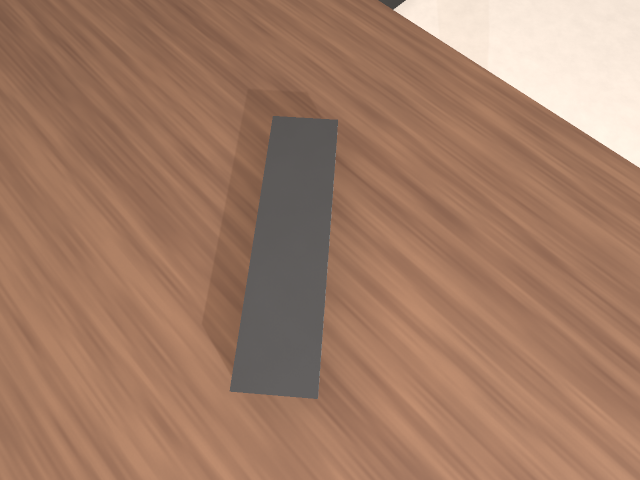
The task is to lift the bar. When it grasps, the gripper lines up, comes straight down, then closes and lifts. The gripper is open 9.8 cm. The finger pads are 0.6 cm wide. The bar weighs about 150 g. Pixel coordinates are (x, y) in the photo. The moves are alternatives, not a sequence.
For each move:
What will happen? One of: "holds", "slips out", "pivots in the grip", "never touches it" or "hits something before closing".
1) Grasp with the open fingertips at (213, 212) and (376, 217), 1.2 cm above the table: holds
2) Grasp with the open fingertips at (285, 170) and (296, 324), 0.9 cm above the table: hits something before closing
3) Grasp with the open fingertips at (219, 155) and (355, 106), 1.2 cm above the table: slips out
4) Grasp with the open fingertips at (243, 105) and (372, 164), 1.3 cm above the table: slips out
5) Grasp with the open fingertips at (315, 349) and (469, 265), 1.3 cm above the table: hits something before closing
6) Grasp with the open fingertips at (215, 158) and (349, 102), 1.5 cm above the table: slips out
